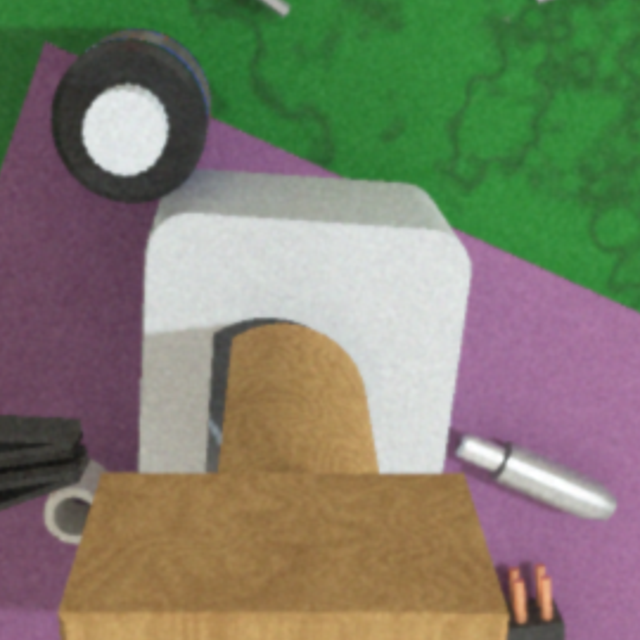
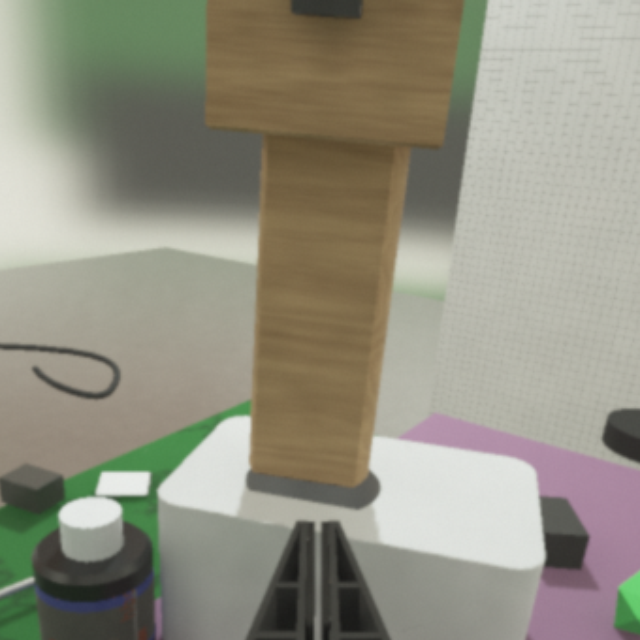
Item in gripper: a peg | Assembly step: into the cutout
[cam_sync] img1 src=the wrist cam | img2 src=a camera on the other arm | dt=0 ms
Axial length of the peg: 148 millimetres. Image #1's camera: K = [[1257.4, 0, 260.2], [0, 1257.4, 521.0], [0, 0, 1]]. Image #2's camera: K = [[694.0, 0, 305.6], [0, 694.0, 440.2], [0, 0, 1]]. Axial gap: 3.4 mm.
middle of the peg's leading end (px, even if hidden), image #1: [281, 403]
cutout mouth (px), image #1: [266, 408]
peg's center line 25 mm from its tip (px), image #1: [281, 444]
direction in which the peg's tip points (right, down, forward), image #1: [0.01, -0.45, 0.89]
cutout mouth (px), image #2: [313, 480]
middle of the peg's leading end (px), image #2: [308, 466]
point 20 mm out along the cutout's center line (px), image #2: [317, 426]
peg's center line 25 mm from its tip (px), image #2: [314, 398]
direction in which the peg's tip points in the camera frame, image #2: [-0.07, 0.90, 0.44]
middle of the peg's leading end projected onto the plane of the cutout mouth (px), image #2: [308, 475]
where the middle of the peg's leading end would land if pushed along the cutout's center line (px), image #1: [281, 398]
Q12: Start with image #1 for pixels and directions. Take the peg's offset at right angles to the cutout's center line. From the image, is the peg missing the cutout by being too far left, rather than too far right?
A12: No
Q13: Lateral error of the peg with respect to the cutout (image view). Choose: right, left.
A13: Right
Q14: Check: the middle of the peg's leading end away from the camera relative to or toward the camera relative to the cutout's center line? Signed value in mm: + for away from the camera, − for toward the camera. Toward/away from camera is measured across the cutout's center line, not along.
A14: -2
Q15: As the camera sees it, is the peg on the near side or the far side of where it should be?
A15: the near side
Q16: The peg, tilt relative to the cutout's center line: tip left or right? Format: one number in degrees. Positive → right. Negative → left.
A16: 2
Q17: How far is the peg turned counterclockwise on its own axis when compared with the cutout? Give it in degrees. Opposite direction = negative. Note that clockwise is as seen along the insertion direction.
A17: 4
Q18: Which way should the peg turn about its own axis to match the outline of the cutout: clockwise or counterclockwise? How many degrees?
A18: 4° clockwise
